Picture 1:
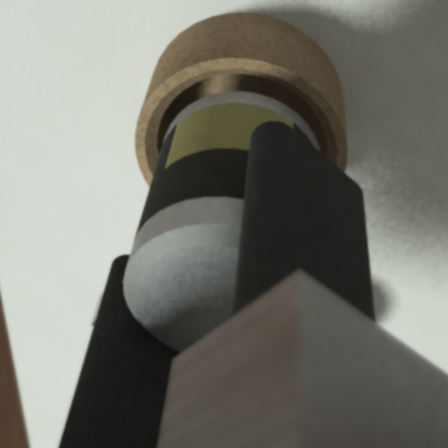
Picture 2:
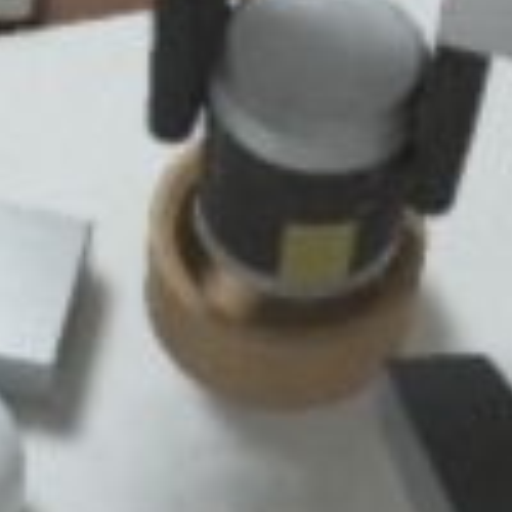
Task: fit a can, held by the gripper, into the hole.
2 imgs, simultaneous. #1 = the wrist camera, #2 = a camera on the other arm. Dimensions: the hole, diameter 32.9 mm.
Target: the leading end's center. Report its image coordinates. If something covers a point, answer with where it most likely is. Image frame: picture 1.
[243, 158]

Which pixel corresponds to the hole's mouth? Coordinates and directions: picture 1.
[241, 158]

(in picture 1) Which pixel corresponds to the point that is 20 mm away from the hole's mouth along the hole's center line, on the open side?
[233, 227]

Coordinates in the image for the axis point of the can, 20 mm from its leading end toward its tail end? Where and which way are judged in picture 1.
[233, 226]

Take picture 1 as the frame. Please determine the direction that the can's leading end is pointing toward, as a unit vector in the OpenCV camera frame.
[0.03, -0.73, 0.68]

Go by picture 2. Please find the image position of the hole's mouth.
[287, 227]

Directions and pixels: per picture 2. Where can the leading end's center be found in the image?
[296, 221]

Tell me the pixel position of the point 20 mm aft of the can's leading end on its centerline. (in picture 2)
[309, 136]

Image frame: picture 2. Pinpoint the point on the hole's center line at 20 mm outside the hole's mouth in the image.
[299, 143]

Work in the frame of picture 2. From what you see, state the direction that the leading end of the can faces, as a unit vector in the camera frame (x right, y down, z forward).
[-0.02, 0.68, 0.74]

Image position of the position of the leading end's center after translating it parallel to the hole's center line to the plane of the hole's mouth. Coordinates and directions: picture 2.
[295, 226]

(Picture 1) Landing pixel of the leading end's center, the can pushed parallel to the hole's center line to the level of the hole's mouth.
[243, 153]

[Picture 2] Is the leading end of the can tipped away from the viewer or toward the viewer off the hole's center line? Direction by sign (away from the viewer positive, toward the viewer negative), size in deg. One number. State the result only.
-1

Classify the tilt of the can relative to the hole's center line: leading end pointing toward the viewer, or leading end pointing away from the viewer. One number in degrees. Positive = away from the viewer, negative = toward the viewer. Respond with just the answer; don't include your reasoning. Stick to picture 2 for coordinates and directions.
-1

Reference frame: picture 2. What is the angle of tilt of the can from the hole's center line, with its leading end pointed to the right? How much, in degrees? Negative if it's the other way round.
0

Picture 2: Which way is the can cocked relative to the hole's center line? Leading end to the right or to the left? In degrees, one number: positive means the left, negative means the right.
0

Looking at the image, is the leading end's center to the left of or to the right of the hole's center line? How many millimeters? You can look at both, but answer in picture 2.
1.2 mm right

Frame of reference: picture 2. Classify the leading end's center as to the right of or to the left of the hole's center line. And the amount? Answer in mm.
1.2 mm right
